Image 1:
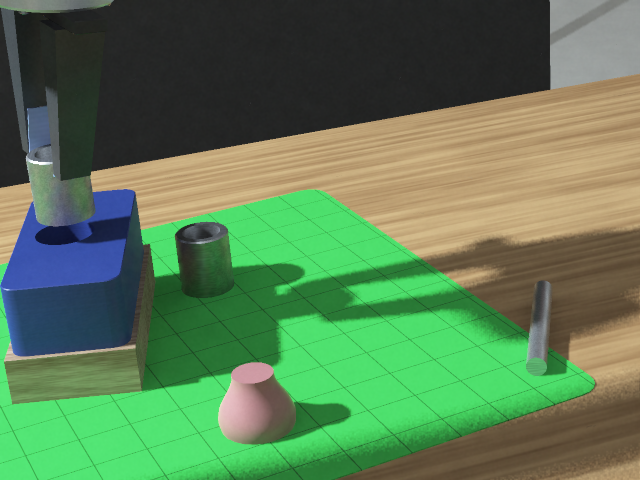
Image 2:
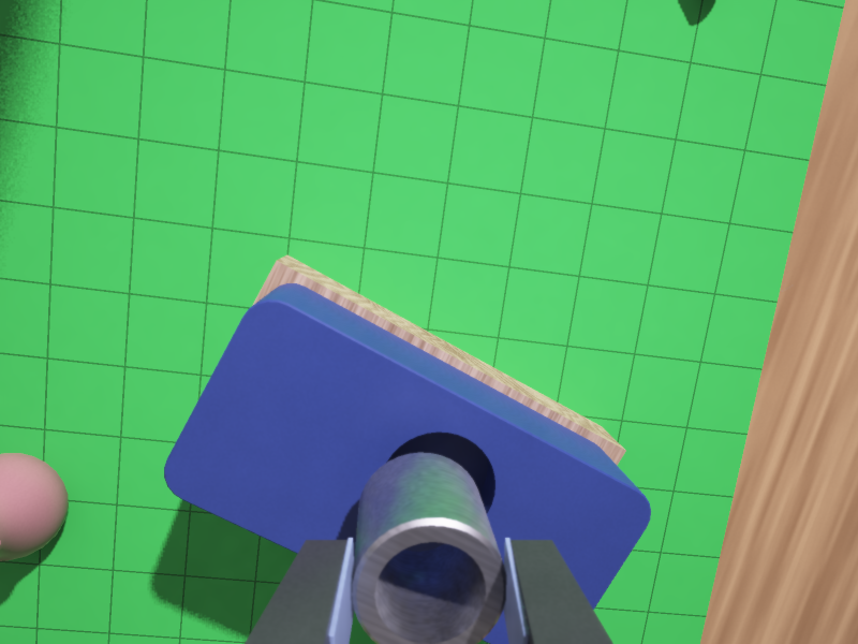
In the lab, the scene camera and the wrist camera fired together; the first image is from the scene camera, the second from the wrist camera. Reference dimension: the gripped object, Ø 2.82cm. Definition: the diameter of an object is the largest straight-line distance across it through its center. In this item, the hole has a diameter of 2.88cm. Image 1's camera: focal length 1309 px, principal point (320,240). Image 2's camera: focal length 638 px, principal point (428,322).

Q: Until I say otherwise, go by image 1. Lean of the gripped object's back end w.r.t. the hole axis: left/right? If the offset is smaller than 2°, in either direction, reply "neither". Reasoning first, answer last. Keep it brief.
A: Leading end at (66,214)
10 mm back along its center line: (62,195)
If it were straight, that would be at (62,195)
The difference has a component of 0.0 px right
At about 2.13 px/mm, that's 0.0 / 2.13 = 0.0 mm
Its back end leans asin(0.0 / 10) = 0° that way
So: neither
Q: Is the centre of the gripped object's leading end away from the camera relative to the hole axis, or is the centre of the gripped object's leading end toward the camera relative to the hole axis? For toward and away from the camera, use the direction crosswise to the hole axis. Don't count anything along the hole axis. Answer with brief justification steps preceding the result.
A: Image 1: leading end at (66,214), hole at (64,233)
Image 2: leading end at (420,511), hole at (437,487)
Let g be the gap along the axis, d the offset away from image 1's camera, and s the offset to the right in image 1
s ≈ 2.1 mm
In image 1 it looks 8.6 mm out along the axis: 0.93 g + 0.37 d = 8.6
In image 2 it looks -5.1 mm across the axis (right is positive): 0.86 d - 0.52 s = -5.1
Solving: g = 11.1 mm, d = -4.7 mm
So: Toward
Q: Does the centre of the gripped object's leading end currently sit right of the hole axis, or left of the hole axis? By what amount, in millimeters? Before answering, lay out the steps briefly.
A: Leading end at (66,214), hole at (64,233)
Gap along the axis ≈ 11.2 mm
Pushed straight in, it lands at (69,235)
Its miss has a component of 4.3 px right
Scale that way ≈ 2.1 px/mm
Offset = 4.3 / 2.1 = 2.0 mm
So: Right, 2.0 mm
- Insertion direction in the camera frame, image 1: [0.08, 0.91, 0.40]
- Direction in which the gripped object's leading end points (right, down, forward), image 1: [0.08, 0.91, 0.40]
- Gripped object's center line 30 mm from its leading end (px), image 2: (429,587)
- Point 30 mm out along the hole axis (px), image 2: (451,552)
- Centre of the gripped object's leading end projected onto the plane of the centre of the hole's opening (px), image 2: (417,490)
